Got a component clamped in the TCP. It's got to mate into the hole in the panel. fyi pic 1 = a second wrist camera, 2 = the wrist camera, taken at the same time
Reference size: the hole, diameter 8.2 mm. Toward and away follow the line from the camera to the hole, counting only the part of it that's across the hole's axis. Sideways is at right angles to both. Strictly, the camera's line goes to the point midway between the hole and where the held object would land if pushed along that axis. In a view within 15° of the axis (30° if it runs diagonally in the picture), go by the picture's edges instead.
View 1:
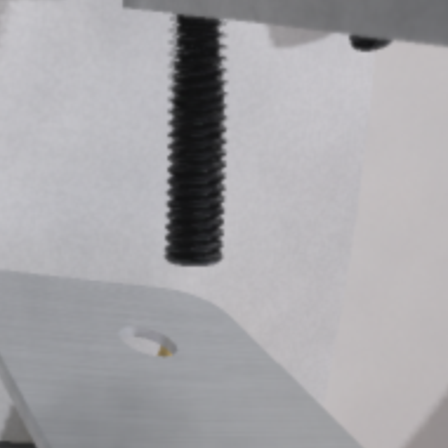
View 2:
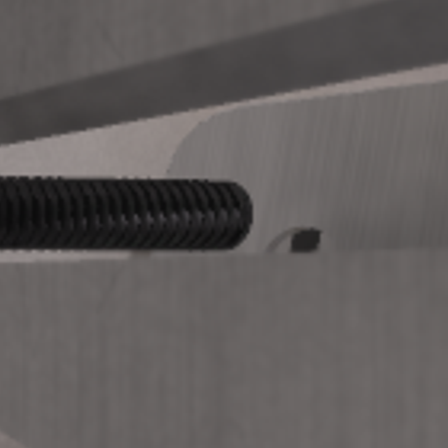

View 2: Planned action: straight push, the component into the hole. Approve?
No. Swing the component's tail end 15.4° toward the top of the picture and 6.7° nearer to the camera, pivoting on its tip. Shift the component 2.2 mm toward the bottom of the picture and 0.9 mm nearer to the camera. Then slide it straight in.
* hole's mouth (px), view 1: (148, 341)
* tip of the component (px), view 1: (193, 259)
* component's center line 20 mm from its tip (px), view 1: (197, 106)
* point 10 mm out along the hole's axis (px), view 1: (173, 274)
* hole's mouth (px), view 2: (297, 261)
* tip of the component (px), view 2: (225, 216)
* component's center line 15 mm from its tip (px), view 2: (104, 214)
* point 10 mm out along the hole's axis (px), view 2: (237, 241)
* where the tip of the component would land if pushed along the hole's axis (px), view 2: (299, 241)
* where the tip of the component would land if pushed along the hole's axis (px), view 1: (163, 341)
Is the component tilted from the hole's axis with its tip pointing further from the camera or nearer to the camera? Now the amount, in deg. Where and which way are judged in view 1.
2.5° nearer
